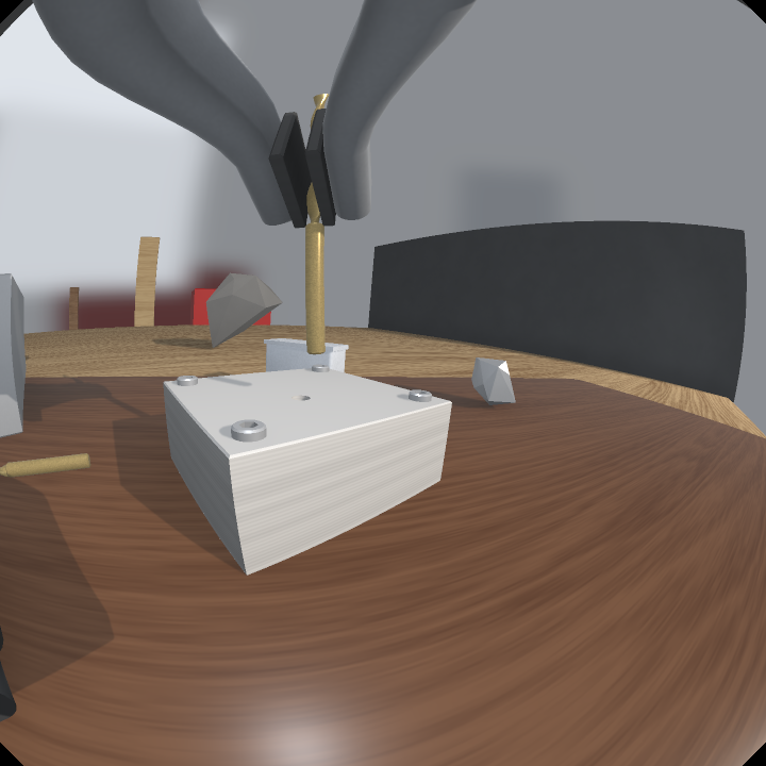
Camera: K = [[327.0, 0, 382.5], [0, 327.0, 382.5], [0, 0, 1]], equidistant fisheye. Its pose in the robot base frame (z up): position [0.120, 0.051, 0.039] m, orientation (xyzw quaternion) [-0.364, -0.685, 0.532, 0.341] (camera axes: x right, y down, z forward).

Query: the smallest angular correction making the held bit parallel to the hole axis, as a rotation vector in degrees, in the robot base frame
[-3, -4, 0]

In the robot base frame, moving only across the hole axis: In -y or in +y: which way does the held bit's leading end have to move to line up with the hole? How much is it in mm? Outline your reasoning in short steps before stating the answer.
Move right ≈ -2.9 mm, along [-0.68, 0.73, 0.00]
Move away from the camera ≈ 0.8 mm, along [-0.73, -0.68, 0.00]
y: -2.9 × 0.73 + 0.8 × -0.68 = -2.7 mm
So: -y, 2.7 mm

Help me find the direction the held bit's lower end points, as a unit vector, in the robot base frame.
[-0.07, 0.05, -1.00]

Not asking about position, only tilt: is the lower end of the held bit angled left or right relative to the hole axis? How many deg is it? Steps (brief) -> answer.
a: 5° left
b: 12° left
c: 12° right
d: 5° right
Lower end at (316,353)
50 mm back along its center line: (319,126)
If it were straight, that would be at (338,129)
The difference has a component of 19.7 px left
At about 4.6 px/mm, that's 19.7 / 4.6 = 4.3 mm
Its tail end leans asin(4.3 / 50) = 5° that way, so its lower end points right
So: d

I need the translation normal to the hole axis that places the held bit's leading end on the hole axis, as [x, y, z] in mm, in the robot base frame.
[1.4, -2.6, 0.0]

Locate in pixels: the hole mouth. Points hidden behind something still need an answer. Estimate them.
(300,397)

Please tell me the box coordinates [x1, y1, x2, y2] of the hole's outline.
[291, 395, 310, 400]

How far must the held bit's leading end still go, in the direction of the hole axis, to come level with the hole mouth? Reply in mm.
9.7 mm

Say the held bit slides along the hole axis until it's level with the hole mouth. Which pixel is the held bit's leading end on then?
(314,399)
